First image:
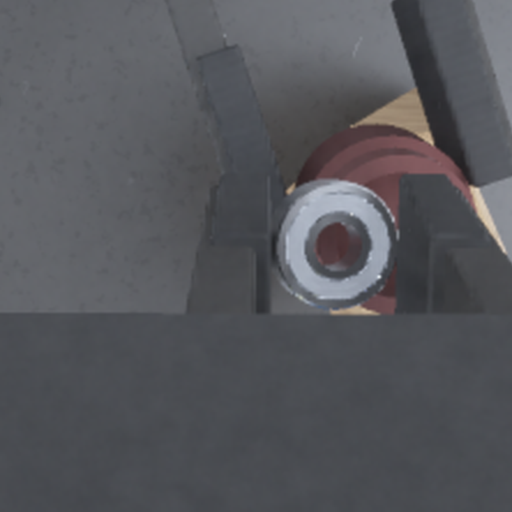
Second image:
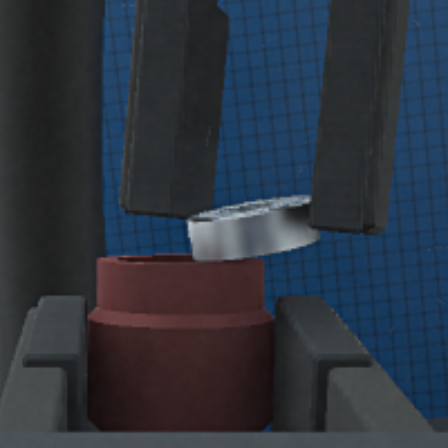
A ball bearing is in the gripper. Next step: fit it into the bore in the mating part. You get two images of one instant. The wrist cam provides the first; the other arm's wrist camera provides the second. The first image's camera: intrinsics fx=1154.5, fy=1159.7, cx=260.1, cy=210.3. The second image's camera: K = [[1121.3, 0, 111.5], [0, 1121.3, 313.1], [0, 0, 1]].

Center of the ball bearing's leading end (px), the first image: (326, 241)
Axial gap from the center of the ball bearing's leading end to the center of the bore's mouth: 0.2 cm
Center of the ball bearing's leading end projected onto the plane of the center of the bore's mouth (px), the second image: (256, 260)
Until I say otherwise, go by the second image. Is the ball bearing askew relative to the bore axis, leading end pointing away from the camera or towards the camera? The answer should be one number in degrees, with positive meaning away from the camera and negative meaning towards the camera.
+4
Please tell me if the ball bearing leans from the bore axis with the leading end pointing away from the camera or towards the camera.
Away
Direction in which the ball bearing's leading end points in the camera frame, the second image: [0.18, 0.97, 0.16]
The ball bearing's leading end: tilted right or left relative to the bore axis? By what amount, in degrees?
10° right
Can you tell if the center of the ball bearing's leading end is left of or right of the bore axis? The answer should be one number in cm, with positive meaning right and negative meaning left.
+1.0
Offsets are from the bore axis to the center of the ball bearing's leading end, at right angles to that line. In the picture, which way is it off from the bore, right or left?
right
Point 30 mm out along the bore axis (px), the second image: (182, 41)
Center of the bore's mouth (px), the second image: (180, 259)
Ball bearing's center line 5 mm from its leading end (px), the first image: (337, 245)
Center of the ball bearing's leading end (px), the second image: (256, 247)
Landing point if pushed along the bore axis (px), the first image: (325, 238)
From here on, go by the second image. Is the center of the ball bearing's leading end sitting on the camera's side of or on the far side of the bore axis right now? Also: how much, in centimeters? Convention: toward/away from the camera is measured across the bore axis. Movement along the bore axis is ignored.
0.2 cm to the camera's side
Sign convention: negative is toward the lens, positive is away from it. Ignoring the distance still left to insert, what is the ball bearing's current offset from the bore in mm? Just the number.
-2
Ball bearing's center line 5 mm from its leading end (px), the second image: (250, 211)
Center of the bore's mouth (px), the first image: (399, 236)
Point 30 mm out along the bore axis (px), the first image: (447, 293)
